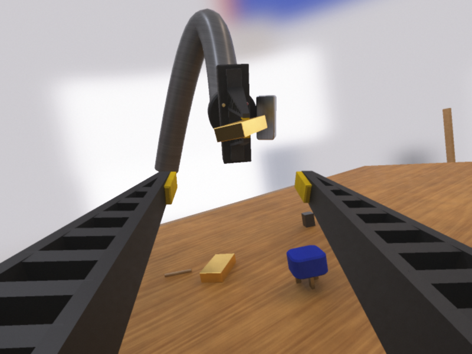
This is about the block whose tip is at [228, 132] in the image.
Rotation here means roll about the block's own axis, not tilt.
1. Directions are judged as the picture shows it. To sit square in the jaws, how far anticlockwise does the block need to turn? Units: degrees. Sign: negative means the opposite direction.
-13

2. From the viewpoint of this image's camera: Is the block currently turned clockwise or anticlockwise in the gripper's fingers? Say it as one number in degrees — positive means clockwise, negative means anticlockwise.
-13

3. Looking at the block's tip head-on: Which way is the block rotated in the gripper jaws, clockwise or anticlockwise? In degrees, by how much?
anticlockwise, 13 deg
